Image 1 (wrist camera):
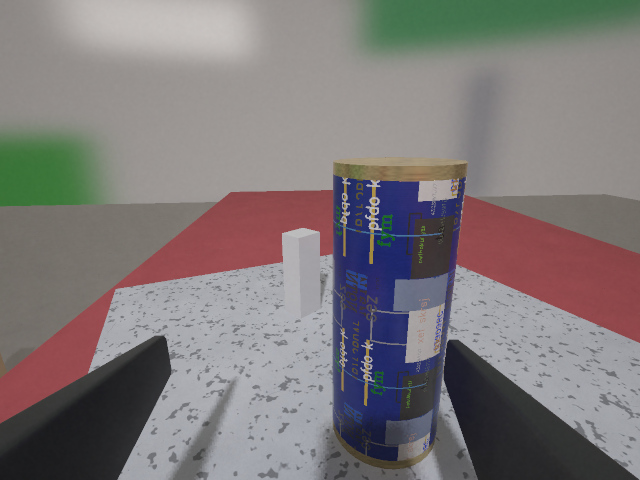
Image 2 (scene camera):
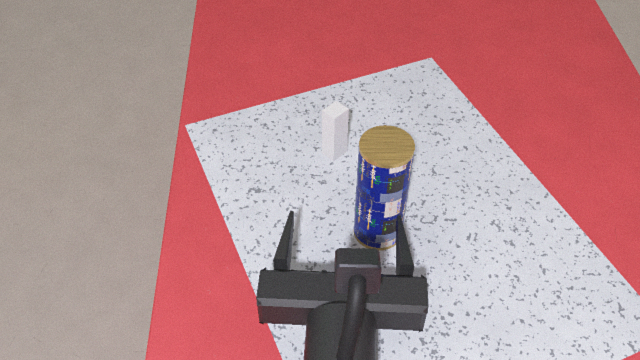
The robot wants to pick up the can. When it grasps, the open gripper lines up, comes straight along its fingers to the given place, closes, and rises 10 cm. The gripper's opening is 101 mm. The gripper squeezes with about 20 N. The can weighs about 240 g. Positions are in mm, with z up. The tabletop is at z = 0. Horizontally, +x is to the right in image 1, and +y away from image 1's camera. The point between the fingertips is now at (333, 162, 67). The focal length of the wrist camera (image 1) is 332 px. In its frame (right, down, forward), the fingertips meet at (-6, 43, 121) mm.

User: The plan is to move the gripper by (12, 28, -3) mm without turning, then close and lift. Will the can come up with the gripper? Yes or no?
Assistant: No
